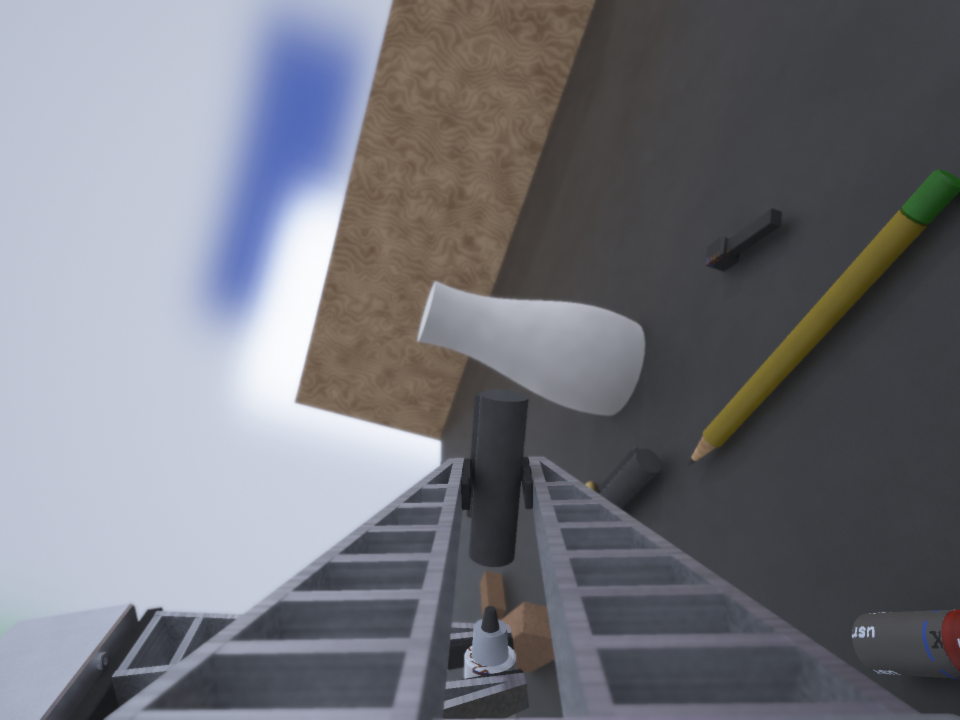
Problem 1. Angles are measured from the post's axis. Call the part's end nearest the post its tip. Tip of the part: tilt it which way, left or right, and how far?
4° to the right
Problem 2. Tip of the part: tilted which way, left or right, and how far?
4° to the left
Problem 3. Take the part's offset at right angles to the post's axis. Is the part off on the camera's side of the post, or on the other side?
the other side
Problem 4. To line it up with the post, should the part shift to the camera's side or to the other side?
the camera's side
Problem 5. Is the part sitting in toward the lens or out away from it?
out
